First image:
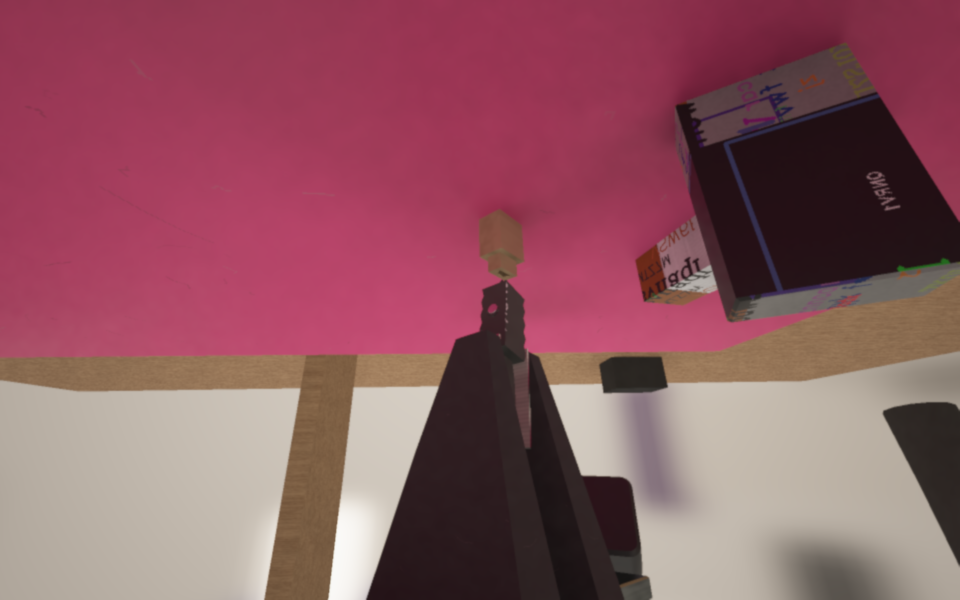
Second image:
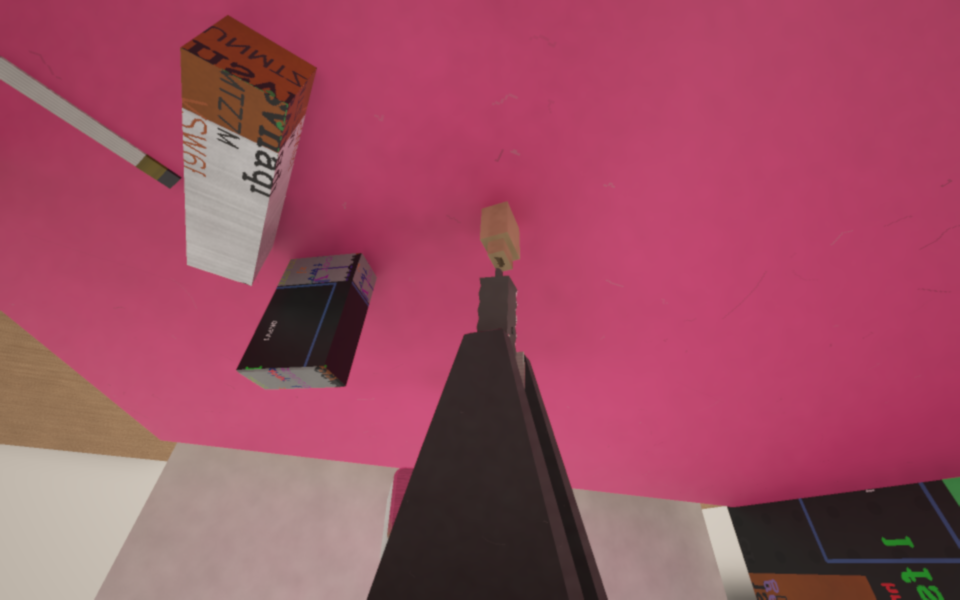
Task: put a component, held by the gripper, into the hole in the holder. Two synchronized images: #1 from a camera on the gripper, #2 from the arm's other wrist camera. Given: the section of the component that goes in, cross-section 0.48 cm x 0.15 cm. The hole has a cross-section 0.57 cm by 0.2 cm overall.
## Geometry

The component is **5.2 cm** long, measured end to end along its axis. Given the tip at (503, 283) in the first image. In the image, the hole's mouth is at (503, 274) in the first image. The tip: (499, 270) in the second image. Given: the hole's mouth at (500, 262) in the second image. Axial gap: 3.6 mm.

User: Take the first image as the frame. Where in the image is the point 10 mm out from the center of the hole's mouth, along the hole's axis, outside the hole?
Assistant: (504, 301)
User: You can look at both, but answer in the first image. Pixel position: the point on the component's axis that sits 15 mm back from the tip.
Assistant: (503, 320)
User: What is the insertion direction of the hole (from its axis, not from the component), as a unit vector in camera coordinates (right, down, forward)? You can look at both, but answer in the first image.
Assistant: [-0.02, -0.92, 0.39]
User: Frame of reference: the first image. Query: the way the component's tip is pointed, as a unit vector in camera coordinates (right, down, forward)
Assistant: [0.05, -0.78, 0.62]
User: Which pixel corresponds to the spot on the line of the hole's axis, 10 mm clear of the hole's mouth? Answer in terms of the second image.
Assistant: (500, 286)
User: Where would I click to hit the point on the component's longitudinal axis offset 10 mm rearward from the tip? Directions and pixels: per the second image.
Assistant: (498, 300)
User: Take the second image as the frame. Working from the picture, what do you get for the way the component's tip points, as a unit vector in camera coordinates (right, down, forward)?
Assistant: [0.05, -0.93, 0.36]
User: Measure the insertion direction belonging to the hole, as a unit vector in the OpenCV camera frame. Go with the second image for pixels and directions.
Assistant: [0.03, -0.79, 0.61]
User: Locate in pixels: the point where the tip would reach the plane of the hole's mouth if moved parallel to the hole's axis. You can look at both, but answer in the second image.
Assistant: (499, 262)
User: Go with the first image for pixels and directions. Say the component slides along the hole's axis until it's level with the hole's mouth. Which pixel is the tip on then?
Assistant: (503, 274)
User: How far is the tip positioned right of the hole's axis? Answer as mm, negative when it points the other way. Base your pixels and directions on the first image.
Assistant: 0
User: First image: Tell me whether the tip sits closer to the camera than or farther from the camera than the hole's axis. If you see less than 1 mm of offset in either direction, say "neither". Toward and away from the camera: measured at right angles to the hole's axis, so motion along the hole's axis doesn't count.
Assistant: neither
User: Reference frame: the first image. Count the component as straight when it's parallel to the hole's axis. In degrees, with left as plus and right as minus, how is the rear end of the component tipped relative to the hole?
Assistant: +3°
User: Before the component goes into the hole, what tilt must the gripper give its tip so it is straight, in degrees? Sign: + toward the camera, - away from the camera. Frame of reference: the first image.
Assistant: +16°
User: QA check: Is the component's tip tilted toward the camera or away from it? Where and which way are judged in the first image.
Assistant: The tip is tilted 16° away from the camera.
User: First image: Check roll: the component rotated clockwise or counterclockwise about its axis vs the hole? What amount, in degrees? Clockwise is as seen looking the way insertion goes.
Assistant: 5° clockwise
